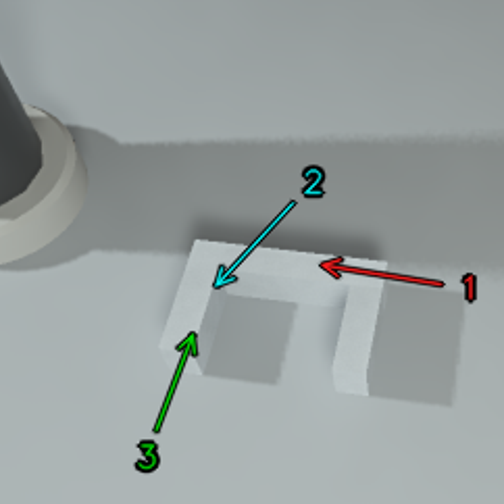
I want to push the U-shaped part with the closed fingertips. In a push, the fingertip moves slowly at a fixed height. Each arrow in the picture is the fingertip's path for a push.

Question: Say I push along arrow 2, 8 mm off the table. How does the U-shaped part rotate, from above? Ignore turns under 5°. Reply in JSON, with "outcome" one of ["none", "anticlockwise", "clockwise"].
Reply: {"outcome": "anticlockwise"}
